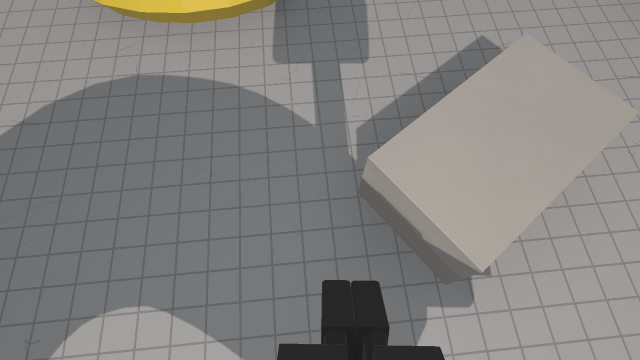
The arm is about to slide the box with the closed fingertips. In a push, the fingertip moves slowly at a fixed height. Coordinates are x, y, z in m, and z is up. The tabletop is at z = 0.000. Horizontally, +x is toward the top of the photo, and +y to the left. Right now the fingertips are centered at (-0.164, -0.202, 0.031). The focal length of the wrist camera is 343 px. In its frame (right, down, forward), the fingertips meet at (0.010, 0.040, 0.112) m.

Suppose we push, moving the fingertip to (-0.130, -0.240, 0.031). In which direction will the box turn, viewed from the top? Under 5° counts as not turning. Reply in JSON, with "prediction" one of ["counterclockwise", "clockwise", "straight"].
{"prediction": "straight"}

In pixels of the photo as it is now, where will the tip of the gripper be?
(451, 205)

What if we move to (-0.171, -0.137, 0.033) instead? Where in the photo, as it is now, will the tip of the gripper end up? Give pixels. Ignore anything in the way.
(145, 328)

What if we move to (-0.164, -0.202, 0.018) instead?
(346, 306)
